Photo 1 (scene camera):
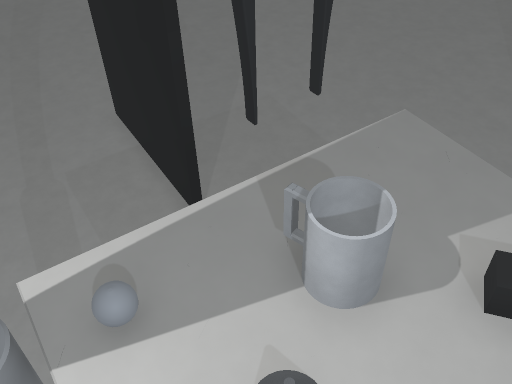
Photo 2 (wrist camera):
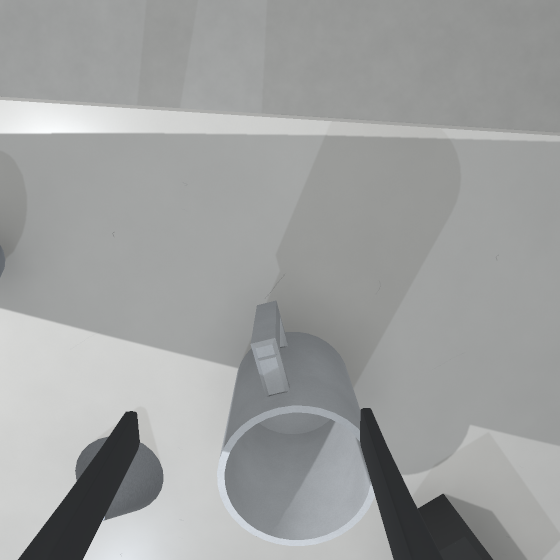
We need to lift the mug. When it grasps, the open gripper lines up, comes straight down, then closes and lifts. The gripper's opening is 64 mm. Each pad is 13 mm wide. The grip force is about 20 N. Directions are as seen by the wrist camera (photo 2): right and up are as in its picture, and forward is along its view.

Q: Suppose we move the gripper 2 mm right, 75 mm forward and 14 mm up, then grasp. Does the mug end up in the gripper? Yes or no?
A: No

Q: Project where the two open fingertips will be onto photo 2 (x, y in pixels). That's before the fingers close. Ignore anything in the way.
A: (192, 342) and (335, 340)

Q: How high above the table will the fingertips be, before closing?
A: 90 mm

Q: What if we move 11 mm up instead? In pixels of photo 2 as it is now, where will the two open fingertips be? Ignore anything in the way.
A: (138, 390) and (360, 387)

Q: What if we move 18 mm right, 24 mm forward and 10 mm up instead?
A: (212, 375) and (399, 372)

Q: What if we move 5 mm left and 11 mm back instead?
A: (108, 440) and (349, 437)

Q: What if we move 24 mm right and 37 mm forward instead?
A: (234, 395) and (408, 393)
